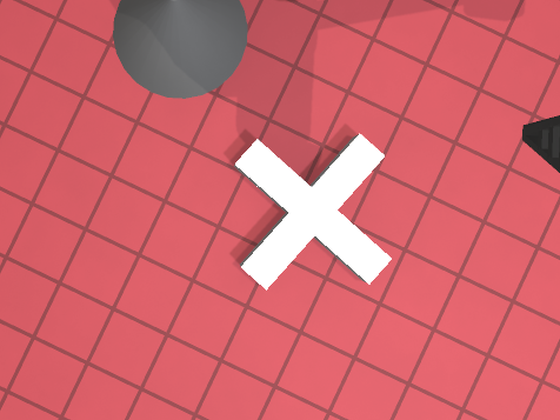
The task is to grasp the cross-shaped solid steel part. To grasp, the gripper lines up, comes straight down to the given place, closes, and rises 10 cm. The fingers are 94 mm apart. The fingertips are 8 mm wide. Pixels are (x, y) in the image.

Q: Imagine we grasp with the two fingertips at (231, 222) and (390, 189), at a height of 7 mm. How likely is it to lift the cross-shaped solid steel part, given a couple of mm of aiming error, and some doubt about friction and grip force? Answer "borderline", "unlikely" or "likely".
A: likely
